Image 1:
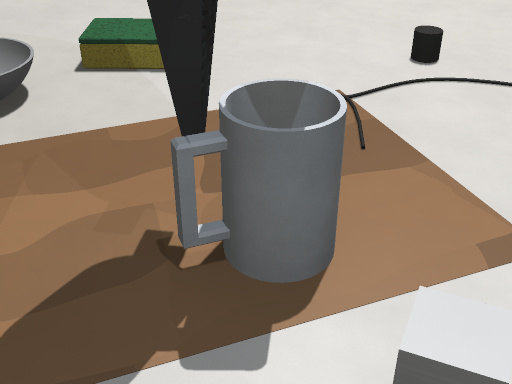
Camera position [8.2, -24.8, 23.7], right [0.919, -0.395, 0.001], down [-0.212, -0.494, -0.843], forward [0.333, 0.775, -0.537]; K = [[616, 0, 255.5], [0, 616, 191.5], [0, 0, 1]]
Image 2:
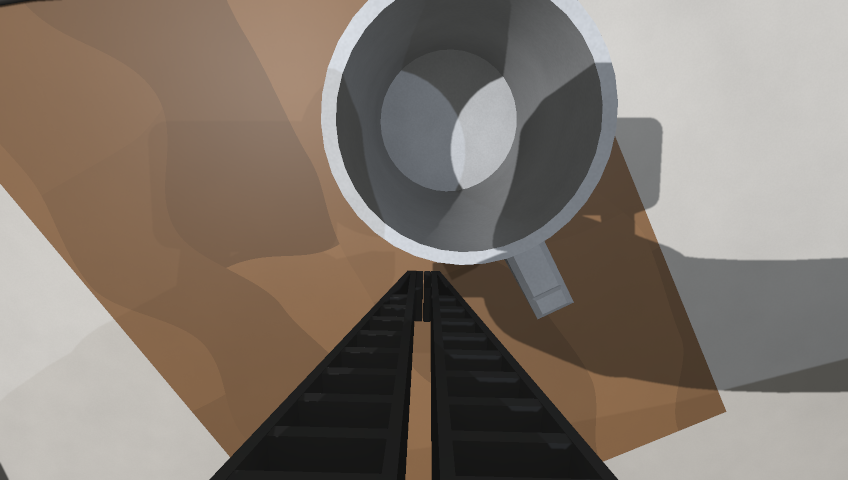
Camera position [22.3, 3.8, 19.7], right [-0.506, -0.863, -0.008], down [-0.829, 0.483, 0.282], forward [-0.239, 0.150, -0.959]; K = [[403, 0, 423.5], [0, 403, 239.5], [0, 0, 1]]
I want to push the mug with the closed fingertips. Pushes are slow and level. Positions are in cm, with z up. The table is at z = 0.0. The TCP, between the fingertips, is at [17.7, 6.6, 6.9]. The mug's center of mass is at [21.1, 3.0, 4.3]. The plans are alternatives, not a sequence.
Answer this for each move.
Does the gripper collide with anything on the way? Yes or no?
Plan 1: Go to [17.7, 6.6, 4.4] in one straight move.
No
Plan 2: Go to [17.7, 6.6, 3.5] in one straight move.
No
